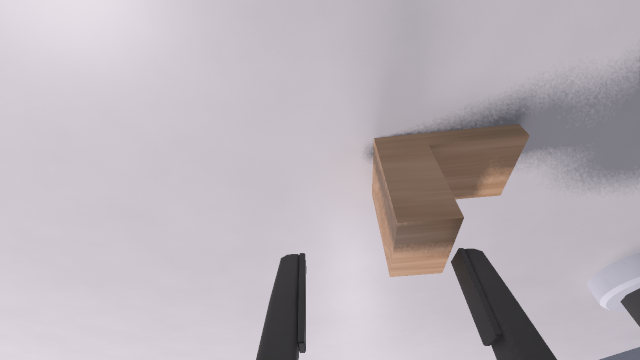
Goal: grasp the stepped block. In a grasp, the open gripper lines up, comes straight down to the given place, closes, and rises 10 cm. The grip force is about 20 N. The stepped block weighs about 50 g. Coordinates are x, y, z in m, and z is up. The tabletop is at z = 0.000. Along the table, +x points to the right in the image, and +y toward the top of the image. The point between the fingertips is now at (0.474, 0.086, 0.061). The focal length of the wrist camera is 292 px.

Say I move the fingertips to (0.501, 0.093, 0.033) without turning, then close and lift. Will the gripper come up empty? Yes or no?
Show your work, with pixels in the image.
Open fingertips: (363, 195) and (494, 192)
Their height above the table: 0.033 m
Way in: clear.
The fingers overlap it by 0.024 m from their tips.
Width at the pads: 0.025 m
Once gripped, the pads press on it head-on.
Weight: about 50 g
Center of mass: (422, 192), 0.015 m horizontally from the middle of where it's gripped
The pads can hold that.
Answer: No

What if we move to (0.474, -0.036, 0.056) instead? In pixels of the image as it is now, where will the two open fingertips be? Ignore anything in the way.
(311, 343) and (397, 340)

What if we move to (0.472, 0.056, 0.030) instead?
(304, 238) and (413, 234)

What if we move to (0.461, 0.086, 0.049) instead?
(276, 236) and (415, 232)

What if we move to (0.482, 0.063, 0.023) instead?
(321, 221) and (431, 218)
